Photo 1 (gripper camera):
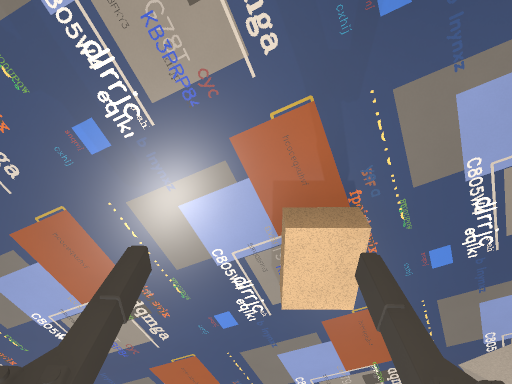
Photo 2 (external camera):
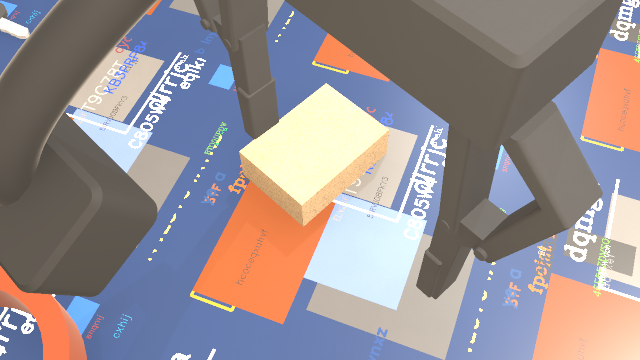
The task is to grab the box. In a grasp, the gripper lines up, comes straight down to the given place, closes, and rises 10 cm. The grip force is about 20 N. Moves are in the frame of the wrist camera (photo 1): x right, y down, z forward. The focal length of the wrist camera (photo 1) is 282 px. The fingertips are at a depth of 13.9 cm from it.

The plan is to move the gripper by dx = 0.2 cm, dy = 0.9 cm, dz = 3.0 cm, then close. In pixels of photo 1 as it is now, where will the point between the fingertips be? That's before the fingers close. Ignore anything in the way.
(256, 264)

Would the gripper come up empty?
Yes.

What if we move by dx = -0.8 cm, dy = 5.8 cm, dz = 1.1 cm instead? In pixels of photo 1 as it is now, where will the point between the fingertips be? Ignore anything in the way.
(238, 365)

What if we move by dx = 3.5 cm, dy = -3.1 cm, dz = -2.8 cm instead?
(341, 198)

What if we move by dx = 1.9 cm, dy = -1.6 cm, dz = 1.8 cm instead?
(287, 224)

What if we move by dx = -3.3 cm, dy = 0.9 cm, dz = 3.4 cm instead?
(200, 261)

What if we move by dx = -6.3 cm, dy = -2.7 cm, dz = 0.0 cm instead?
(126, 207)

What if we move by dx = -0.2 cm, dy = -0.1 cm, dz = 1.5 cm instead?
(250, 253)

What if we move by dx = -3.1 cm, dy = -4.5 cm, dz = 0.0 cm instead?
(191, 170)
